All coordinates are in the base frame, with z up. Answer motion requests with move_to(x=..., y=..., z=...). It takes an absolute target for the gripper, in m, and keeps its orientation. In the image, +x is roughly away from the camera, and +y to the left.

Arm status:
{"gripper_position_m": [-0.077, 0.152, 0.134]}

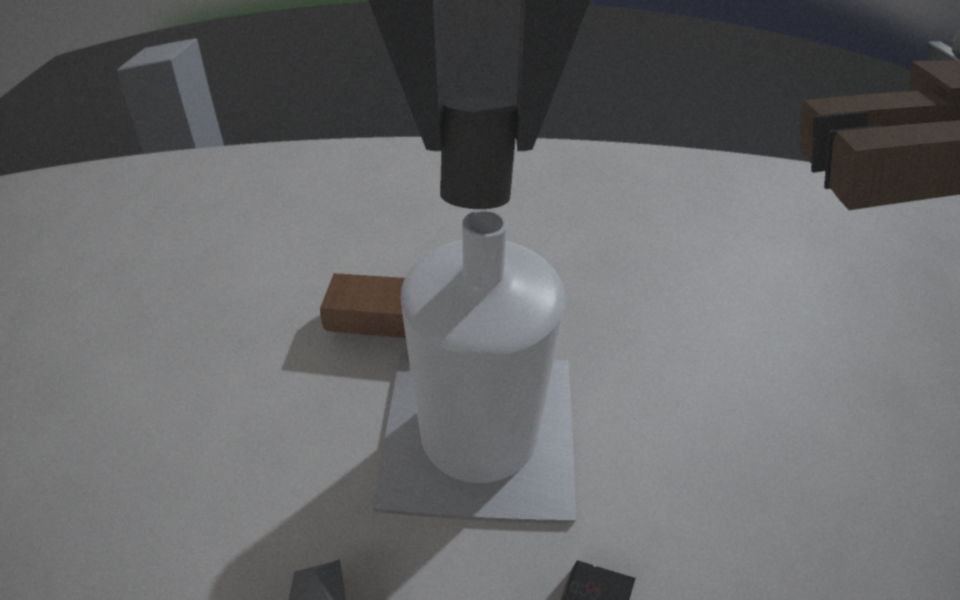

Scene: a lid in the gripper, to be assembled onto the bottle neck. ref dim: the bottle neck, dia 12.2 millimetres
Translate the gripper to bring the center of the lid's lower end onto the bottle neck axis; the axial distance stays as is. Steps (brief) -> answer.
Now at [-0.077, 0.152, 0.134]
Move by [-0.002, -0.003, 0.000]
x: -0.077 - 0.002 = -0.079
y: 0.152 - 0.003 = 0.149
z: 0.134 + 0.000 = 0.134
=> move_to(x=-0.079, y=0.149, z=0.134)
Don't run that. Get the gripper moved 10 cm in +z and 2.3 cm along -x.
move_to(x=-0.100, y=0.152, z=0.234)
